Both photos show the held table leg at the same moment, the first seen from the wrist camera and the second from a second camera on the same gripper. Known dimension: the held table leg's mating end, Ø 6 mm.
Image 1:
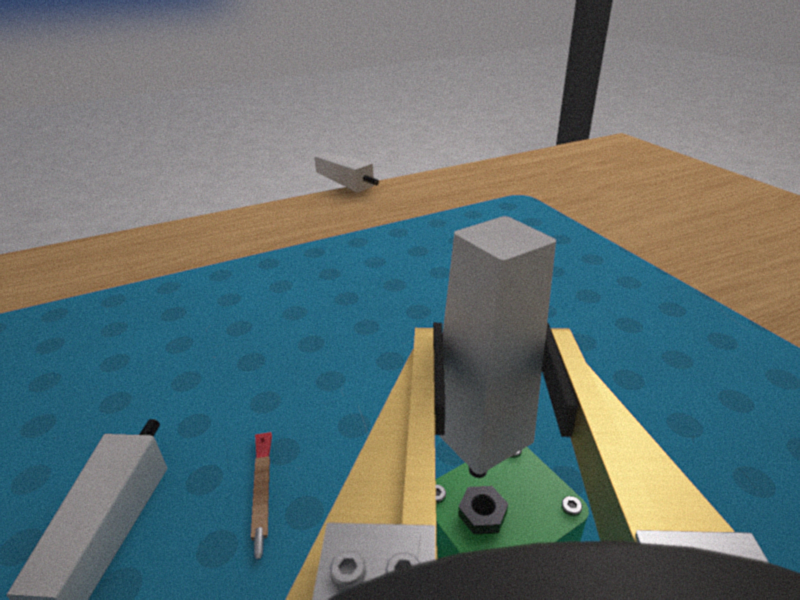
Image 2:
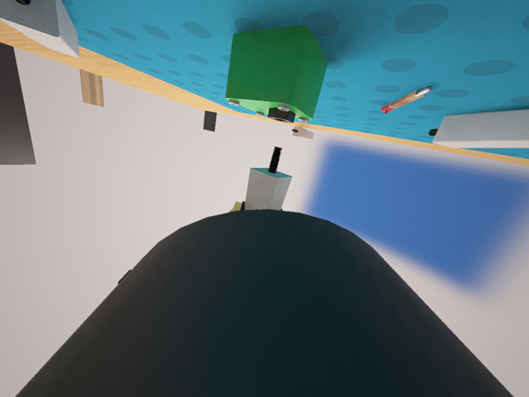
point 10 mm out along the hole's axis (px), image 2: (276, 137)

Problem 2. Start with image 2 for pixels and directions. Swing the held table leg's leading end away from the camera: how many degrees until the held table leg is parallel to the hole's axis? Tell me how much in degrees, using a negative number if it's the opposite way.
+1
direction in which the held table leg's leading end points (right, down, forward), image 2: [0.23, -0.91, -0.35]
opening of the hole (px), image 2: (280, 120)
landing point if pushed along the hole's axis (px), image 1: (475, 501)
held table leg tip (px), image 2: (278, 147)
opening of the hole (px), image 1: (483, 504)
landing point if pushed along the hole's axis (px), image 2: (284, 121)

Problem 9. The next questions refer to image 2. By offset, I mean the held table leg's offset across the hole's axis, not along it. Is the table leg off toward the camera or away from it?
away
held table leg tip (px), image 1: (477, 471)

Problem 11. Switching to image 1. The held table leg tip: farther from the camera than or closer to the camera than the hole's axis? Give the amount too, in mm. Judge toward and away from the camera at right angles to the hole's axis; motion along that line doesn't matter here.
1 mm farther

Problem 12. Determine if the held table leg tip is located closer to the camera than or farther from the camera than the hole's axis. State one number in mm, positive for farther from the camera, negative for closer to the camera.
+1
